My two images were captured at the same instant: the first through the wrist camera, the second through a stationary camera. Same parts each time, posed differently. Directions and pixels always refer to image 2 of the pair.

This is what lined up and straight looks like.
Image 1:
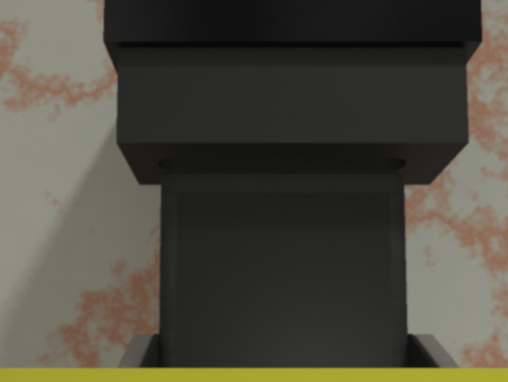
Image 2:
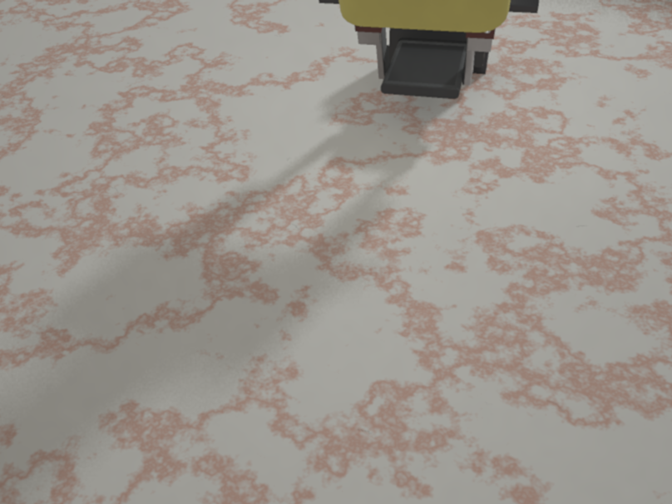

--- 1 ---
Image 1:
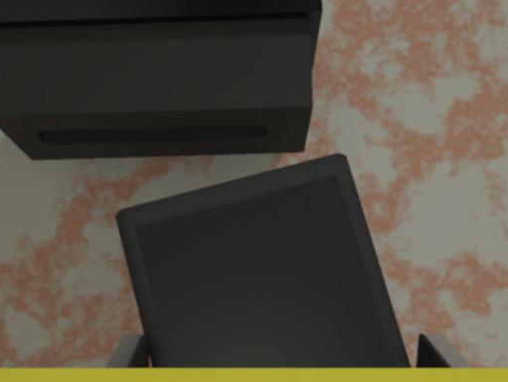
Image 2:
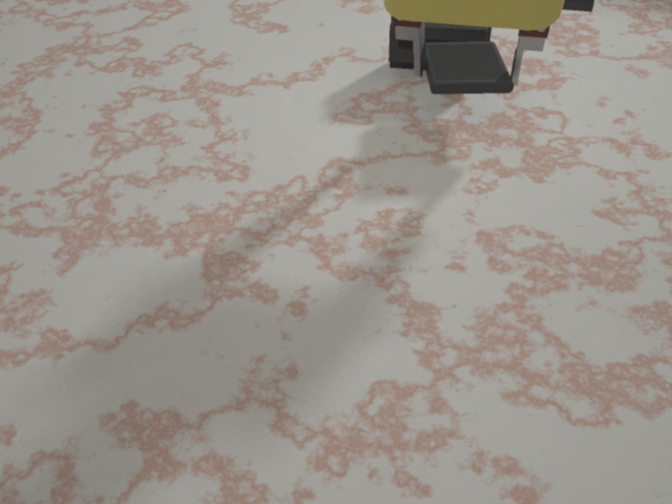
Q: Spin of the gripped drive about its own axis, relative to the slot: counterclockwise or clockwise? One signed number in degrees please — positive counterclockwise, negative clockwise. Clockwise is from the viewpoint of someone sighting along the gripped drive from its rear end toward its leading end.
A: -1
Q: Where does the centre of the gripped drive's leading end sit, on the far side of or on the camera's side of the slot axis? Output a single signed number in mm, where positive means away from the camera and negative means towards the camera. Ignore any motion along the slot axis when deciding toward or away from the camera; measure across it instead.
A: -9.7
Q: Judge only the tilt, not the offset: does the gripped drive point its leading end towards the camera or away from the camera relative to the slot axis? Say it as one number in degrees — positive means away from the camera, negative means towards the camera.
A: 6

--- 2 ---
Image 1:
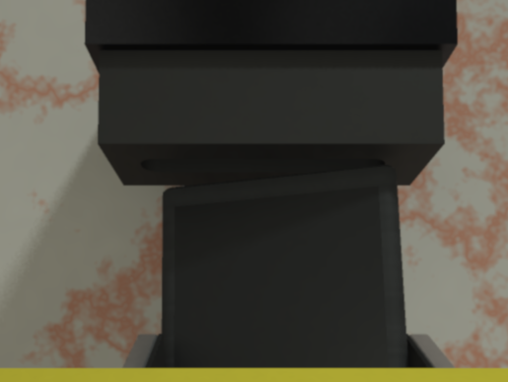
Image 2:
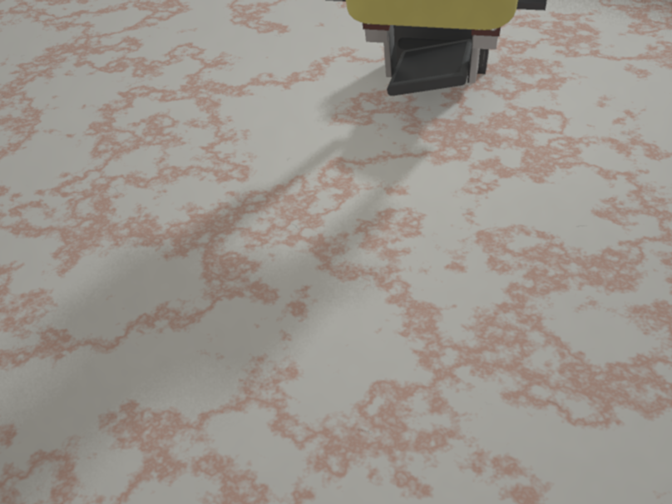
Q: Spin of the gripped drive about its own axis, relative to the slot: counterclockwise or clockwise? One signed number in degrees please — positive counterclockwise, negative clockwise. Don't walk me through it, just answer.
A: 13
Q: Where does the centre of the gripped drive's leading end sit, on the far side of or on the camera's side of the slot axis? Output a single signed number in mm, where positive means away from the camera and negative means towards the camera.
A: 1.0
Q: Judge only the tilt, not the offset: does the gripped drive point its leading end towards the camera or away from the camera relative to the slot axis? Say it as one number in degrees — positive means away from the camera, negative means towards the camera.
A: 5
